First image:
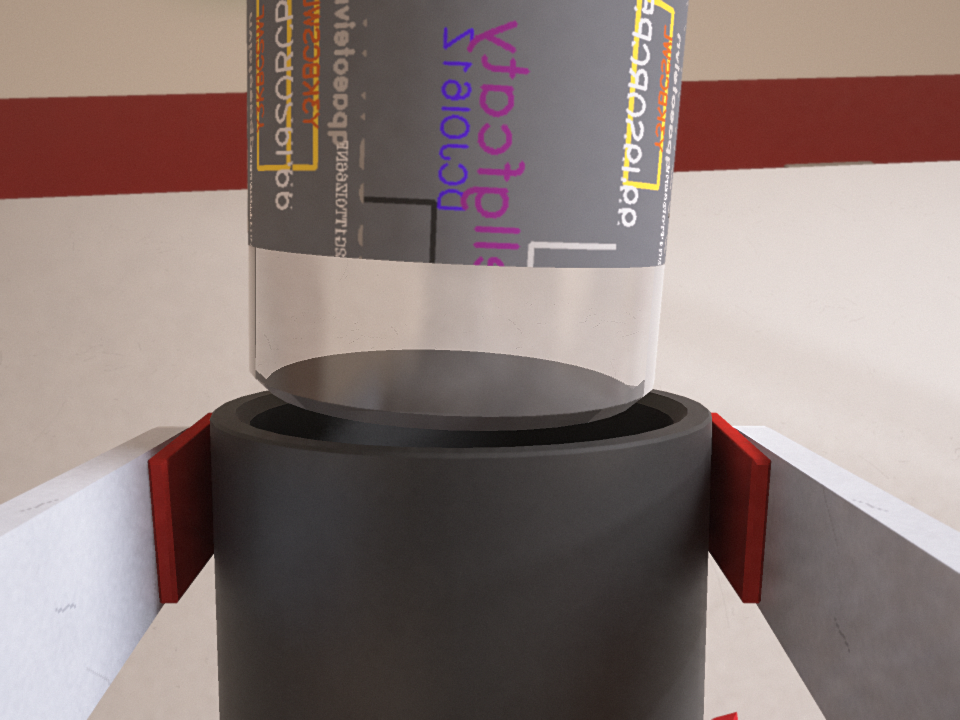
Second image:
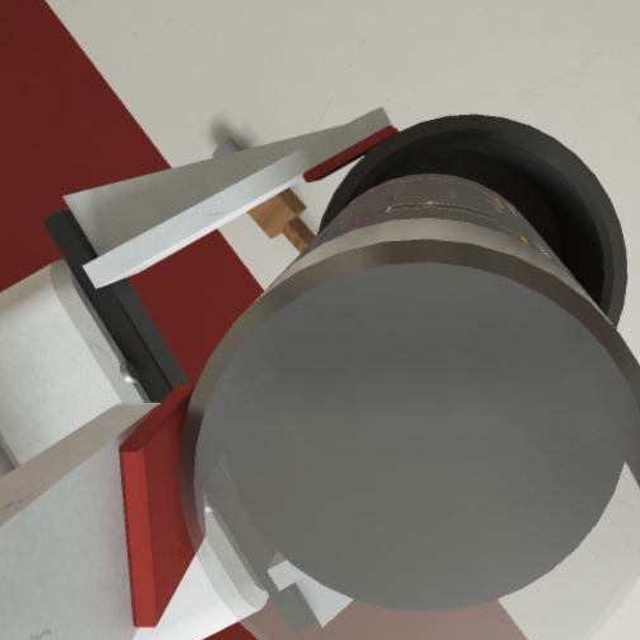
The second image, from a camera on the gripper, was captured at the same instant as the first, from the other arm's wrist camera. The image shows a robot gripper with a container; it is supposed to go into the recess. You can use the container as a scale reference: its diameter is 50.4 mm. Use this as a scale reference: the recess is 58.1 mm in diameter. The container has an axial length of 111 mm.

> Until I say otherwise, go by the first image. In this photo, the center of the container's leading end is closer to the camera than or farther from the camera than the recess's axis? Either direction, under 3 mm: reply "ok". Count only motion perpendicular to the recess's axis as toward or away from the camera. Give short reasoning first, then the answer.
Leading end at (452, 381), recess at (462, 402)
Gap along the axis ≈ 4.2 mm
Pushed straight in, it lands at (452, 413)
Its miss has a component of 11.2 px closer to the camera
Scale that way ≈ 1.17 px/mm
Offset = 11.2 / 1.17 = 9.6 mm
Final answer: closer
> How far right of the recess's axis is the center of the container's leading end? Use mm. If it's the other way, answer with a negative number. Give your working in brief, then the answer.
Leading end at (452, 381), recess at (462, 402)
Gap along the axis ≈ 4.2 mm
Pushed straight in, it lands at (452, 413)
Its miss has a component of 9.9 px left
Scale that way ≈ 7.4 px/mm
Offset = 9.9 / 7.4 = 1.3 mm
Final answer: -1.3
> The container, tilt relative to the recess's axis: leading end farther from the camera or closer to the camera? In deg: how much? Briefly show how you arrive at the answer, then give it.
Leading end at (452, 381)
30 mm back along its center line: (462, 140)
If it were straight, that would be at (451, 142)
The difference has a component of 3.8 px closer to the camera
At about 1.44 px/mm, that's 3.8 / 1.44 = 2.6 mm
Its rear end leans asin(2.6 / 30) = 5° that way, so its leading end points farther from the camera
Final answer: farther, 5°
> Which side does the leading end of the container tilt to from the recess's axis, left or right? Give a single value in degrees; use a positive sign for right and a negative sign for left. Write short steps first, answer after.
Leading end at (452, 381)
30 mm back along its center line: (462, 140)
If it were straight, that would be at (451, 142)
The difference has a component of 11.0 px right
At about 8.11 px/mm, that's 11.0 / 8.11 = 1.4 mm
Its rear end leans asin(1.4 / 30) = 3° that way, so its leading end points left
Final answer: -3
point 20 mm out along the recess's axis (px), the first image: (462, 259)
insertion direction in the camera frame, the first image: [0.00, 1.00, 0.10]
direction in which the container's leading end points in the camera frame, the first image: [-0.05, 0.98, 0.18]
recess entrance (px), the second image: (471, 275)
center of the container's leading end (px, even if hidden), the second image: (430, 294)
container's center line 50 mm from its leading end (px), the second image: (428, 350)
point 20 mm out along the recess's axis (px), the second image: (480, 283)
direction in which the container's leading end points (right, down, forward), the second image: [-0.01, -0.21, 0.98]
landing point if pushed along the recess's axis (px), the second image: (429, 292)
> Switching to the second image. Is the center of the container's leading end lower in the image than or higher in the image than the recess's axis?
lower
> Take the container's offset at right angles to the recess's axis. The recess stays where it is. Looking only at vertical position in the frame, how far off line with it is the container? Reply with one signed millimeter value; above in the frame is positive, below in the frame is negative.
-3.6 mm
